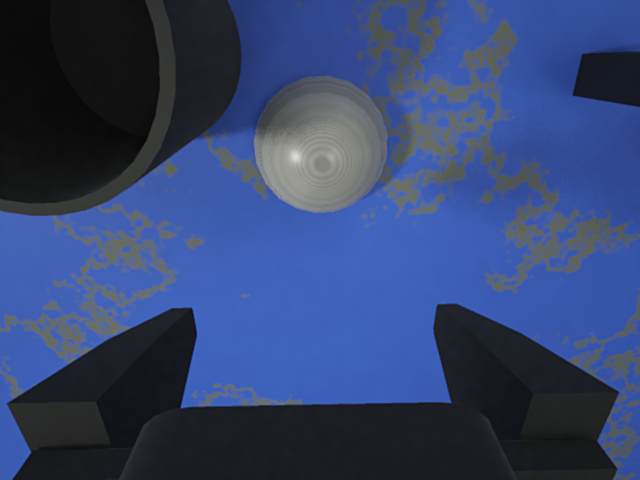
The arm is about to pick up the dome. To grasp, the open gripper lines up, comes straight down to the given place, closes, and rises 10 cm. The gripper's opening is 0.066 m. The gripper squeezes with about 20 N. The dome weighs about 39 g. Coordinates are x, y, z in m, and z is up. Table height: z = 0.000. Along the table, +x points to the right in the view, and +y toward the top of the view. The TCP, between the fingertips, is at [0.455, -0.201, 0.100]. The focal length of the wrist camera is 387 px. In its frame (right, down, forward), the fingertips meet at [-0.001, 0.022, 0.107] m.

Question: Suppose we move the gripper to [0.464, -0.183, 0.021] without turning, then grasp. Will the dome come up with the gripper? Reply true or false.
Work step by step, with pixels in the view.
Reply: Open fingertips: [258, 174] and [408, 173]
Their height above the table: 0.021 m
Way in: clear.
The fingers overlap it by 0.011 m from their tips.
They meet a corner or a slope.
That's too steep for friction to hold.
Answer: false

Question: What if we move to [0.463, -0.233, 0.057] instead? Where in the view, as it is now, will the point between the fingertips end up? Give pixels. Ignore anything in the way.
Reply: [335, 317]

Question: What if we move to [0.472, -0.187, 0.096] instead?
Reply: [377, 266]

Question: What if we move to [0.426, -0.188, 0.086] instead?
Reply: [213, 256]

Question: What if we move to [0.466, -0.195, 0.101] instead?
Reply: [355, 301]

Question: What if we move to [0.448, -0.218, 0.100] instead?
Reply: [291, 365]

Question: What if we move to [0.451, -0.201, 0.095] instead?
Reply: [300, 309]

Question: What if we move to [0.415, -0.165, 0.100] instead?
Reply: [141, 197]

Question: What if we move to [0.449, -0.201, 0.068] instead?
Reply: [297, 262]
